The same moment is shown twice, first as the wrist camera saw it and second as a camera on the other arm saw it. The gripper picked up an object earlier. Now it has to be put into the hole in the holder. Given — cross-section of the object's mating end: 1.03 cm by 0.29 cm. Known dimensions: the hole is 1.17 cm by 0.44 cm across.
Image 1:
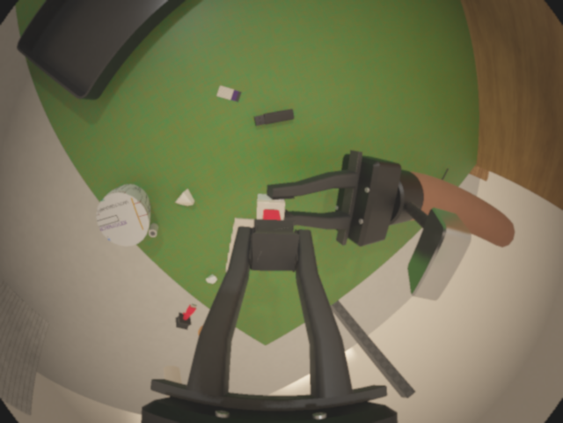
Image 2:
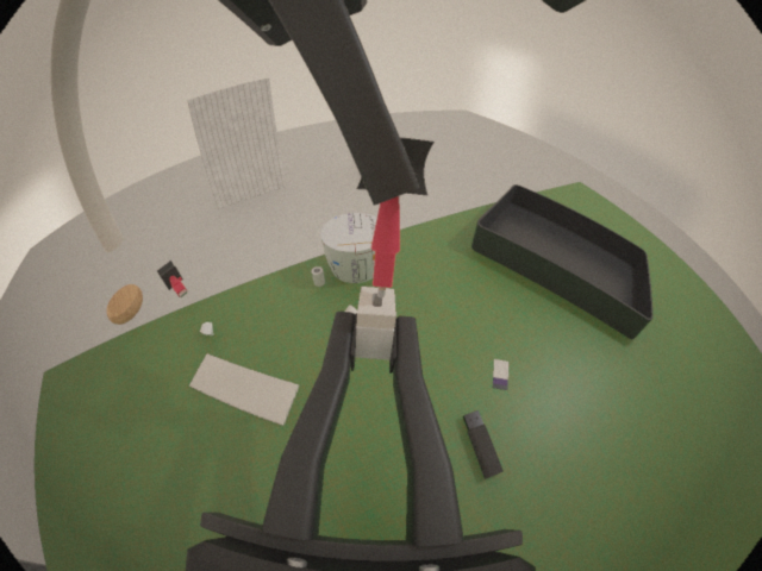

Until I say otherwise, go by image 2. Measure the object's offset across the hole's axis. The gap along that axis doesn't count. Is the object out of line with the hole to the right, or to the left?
right
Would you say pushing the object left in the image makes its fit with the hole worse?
No
